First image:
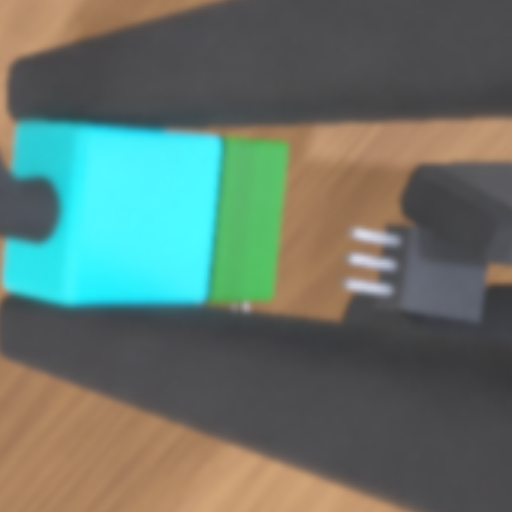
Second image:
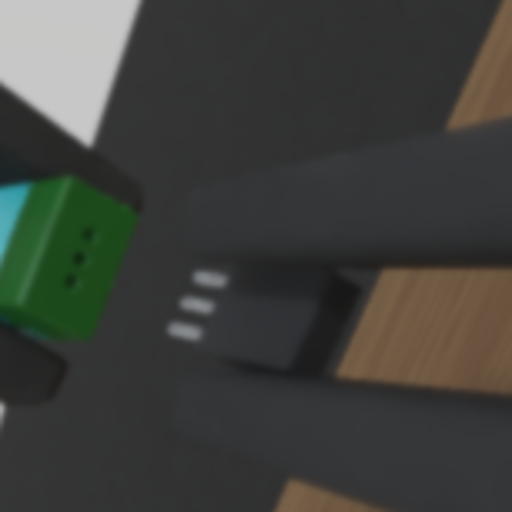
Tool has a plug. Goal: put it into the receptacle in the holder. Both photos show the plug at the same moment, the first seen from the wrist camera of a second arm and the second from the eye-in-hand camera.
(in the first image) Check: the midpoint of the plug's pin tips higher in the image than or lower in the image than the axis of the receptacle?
lower
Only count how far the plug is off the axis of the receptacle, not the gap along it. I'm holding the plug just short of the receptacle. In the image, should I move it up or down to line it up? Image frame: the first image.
up
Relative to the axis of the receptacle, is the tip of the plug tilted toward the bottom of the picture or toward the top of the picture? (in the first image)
up
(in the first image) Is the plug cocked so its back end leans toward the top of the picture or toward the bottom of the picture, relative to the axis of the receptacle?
down
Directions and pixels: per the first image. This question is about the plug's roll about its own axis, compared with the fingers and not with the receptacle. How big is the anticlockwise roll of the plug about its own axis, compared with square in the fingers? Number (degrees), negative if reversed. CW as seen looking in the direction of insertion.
-23
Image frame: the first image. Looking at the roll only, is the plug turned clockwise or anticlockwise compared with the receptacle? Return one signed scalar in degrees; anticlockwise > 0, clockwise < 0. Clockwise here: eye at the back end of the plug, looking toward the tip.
-2
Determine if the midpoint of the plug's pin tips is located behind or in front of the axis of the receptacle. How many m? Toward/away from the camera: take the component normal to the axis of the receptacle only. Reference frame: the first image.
behind, 0.003 m
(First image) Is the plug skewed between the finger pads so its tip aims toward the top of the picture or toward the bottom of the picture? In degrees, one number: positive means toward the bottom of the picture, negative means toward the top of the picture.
-4
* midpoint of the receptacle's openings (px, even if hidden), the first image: (243, 217)
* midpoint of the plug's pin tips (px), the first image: (347, 257)
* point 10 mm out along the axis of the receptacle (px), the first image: (317, 219)
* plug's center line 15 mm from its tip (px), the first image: (439, 274)
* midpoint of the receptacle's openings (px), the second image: (81, 259)
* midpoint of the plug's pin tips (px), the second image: (185, 302)
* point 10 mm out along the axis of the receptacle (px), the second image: (133, 255)
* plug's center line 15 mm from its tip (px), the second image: (281, 320)
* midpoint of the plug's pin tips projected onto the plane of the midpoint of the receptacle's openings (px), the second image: (86, 304)
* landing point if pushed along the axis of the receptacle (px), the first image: (220, 255)
